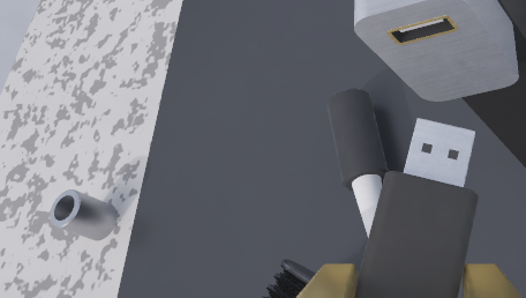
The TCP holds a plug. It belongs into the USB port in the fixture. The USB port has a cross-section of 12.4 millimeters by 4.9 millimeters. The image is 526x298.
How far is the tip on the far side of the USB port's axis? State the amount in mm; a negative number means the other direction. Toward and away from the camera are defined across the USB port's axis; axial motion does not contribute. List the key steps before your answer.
Tip at (446, 127), USB port at (422, 30)
Gap along the axis ≈ 18.2 mm
Pushed straight in, it lands at (441, 48)
Its miss has a component of 19.1 px to the far side
Scale that way ≈ 2.44 px/mm
Offset = 19.1 / 2.44 = 7.8 mm
Answer: +7.8
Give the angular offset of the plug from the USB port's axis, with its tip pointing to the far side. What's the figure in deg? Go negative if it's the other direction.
-8
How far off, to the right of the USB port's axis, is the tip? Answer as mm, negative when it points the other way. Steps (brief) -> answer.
Tip at (446, 127), USB port at (422, 30)
Gap along the axis ≈ 18.2 mm
Pushed straight in, it lands at (441, 48)
Its miss has a component of 18.1 px right
Scale that way ≈ 4.77 px/mm
Offset = 18.1 / 4.77 = 3.8 mm
Answer: +3.8
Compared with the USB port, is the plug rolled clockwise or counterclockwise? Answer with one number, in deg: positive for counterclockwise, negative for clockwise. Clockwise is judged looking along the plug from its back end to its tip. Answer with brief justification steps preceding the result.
Across its tip, its midline runs from (417, 120) to (475, 134)
Matched to the USB port, that would run from (420, 124) to (473, 130)
So it's rolled about 24° clockwise
Answer: -24
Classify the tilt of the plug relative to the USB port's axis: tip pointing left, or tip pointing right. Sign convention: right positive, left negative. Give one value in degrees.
+16
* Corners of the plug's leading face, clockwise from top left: (417, 117), (476, 130), (475, 137), (417, 123)
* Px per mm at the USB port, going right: 4.9
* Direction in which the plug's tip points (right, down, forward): [0.24, -0.89, 0.39]
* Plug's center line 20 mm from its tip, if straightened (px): (452, 225)
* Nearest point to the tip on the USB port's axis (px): (426, 111)
